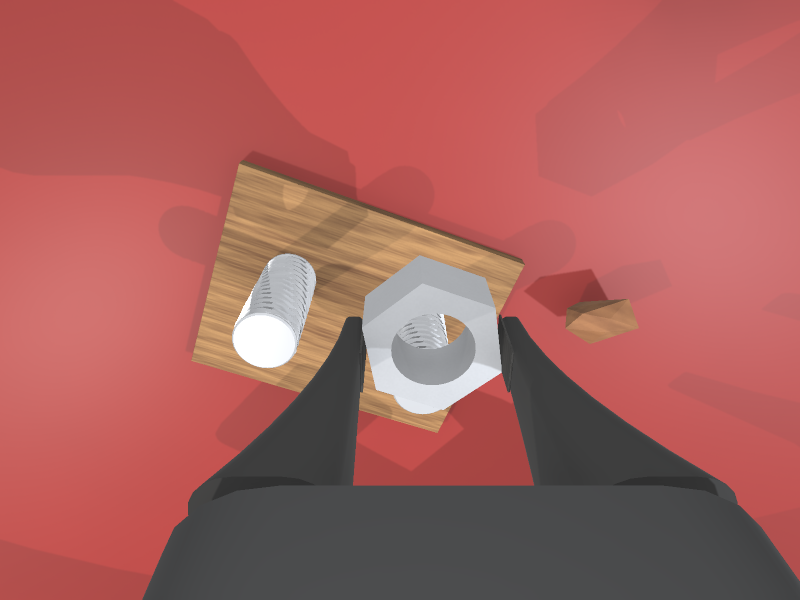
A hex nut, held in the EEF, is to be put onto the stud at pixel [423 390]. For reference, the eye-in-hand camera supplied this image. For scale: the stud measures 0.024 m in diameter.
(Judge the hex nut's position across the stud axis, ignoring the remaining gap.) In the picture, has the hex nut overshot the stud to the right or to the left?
It has overshot to the right.
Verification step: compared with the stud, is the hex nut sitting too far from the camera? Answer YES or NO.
NO
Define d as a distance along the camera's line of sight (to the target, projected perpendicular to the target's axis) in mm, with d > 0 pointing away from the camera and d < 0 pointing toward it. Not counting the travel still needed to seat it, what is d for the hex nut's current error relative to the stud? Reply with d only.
-36
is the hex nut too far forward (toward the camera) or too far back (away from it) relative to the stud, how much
too far forward, 36 mm
